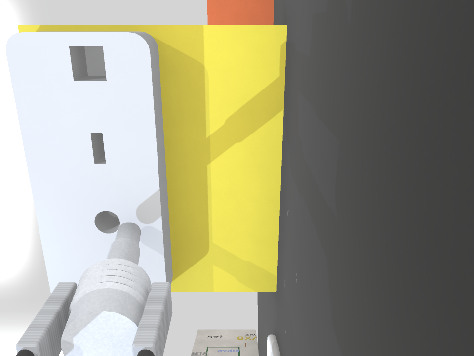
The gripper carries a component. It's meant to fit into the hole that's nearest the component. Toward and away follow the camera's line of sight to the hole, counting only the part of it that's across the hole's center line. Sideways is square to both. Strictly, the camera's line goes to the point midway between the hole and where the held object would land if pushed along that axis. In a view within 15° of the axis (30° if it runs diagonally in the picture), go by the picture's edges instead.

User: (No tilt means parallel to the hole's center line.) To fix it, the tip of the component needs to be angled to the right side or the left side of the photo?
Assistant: It needs to be angled to the right side.
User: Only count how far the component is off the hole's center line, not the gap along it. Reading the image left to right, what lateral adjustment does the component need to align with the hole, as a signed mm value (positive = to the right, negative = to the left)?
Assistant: -11 mm
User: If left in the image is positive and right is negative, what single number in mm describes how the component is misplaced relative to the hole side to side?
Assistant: -11 mm
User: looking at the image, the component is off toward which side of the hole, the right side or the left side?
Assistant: the right side
